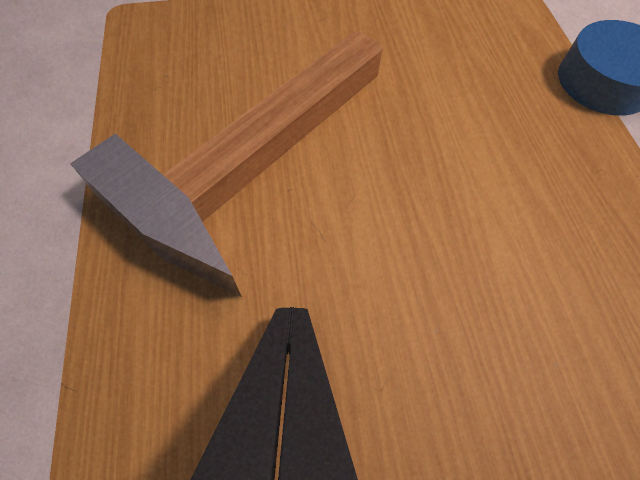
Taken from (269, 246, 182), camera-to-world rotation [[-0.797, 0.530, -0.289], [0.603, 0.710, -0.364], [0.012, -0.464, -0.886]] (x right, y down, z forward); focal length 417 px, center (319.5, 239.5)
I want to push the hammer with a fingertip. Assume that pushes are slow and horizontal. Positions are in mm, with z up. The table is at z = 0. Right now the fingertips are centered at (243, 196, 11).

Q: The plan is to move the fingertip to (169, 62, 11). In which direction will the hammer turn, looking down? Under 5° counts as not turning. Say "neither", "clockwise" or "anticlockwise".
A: anticlockwise

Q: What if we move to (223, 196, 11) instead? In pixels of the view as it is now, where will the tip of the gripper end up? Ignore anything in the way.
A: (329, 285)

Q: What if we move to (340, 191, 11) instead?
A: (65, 455)
